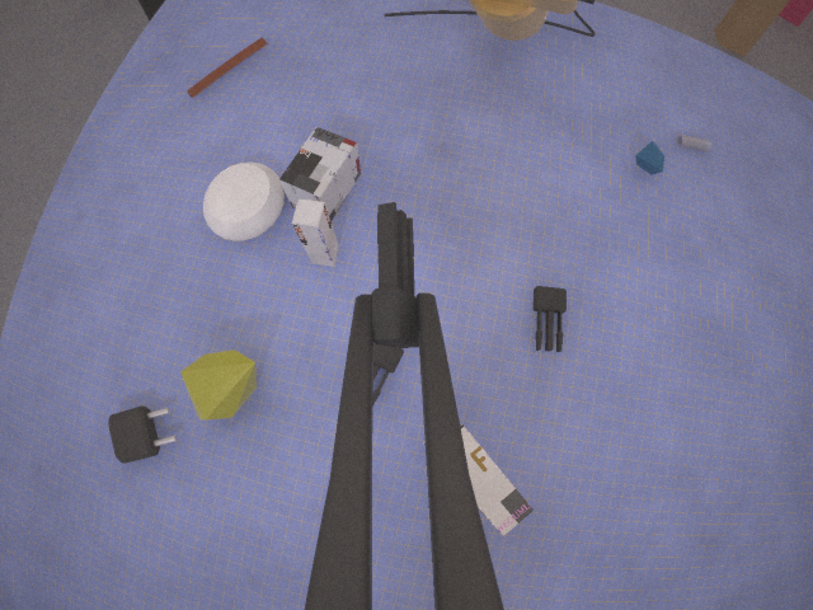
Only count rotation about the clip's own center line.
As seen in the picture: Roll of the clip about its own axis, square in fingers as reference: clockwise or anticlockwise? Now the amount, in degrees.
21.7° anticlockwise

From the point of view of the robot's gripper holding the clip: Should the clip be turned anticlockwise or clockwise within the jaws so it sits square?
Clockwise

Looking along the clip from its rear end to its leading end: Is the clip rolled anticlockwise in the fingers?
Yes

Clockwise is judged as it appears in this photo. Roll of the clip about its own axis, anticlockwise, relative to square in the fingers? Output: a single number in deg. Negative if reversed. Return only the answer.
21.7
